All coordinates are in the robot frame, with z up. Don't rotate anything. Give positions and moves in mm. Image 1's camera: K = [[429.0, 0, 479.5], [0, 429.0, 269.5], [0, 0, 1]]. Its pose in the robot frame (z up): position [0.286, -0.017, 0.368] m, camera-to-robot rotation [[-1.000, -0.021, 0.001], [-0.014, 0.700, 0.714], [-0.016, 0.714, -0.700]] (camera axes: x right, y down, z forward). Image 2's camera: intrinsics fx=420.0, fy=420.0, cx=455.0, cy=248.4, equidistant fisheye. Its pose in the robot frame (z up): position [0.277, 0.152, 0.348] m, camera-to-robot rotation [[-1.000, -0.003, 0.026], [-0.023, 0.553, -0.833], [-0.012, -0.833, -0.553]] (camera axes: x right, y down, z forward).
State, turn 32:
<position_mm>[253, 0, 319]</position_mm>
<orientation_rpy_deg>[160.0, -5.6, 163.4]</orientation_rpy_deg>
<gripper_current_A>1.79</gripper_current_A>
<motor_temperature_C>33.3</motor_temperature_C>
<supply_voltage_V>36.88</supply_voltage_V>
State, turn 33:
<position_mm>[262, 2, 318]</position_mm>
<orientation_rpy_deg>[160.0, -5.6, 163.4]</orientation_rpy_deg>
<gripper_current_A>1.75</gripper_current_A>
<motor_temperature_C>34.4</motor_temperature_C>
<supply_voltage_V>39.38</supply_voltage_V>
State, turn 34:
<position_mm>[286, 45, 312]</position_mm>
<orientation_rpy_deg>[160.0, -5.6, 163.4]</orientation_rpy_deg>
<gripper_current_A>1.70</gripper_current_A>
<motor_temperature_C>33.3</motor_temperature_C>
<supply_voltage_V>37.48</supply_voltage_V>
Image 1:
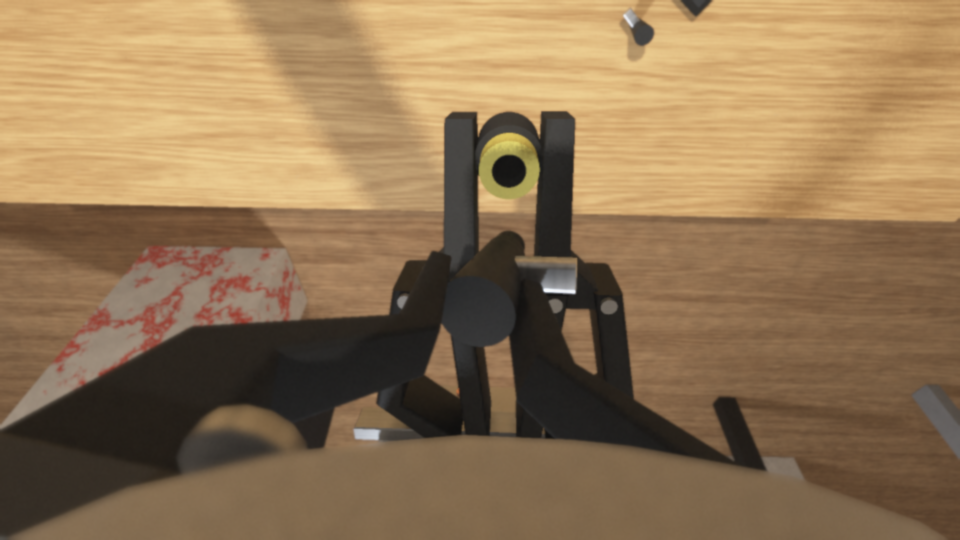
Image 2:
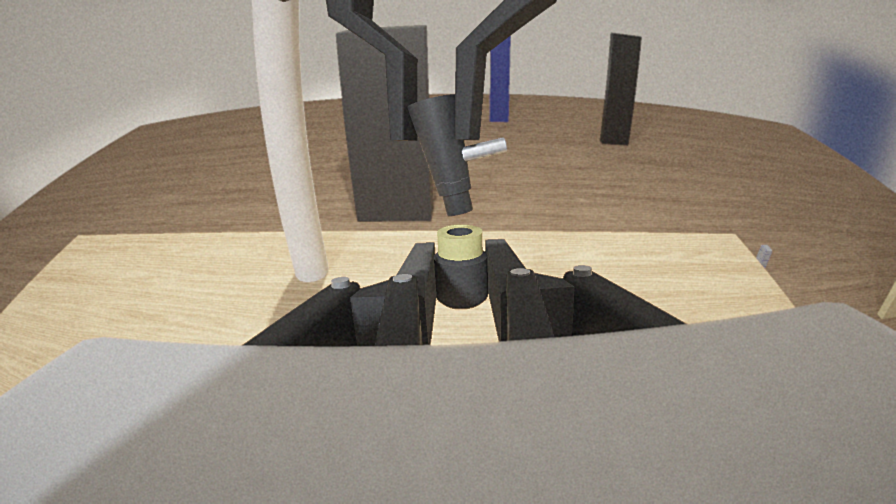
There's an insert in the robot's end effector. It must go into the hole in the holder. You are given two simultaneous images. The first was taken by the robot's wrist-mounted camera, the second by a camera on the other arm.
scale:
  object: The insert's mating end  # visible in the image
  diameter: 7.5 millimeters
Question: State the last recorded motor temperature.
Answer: 33.3 C
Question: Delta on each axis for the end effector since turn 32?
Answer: [33, 45, -7]
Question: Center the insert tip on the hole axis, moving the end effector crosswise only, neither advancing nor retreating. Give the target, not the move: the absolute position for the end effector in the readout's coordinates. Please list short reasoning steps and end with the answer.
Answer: Now at [286, 45, 312]
Move by [1, -14, -3]
x: 286 + 1 = 287
y: 45 - 14 = 31
z: 312 - 3 = 309
So: [287, 31, 309]
